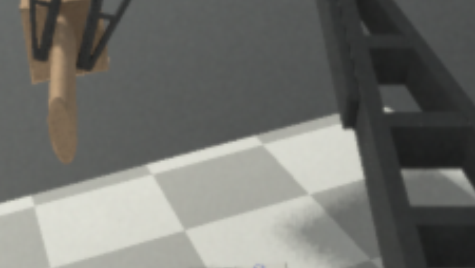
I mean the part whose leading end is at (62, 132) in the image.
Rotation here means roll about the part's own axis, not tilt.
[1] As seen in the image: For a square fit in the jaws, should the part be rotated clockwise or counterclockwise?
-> Clockwise
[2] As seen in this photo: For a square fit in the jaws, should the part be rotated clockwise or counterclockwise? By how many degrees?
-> Clockwise, 23°
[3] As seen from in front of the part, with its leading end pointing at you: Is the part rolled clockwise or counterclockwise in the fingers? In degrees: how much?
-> Counterclockwise, 23°
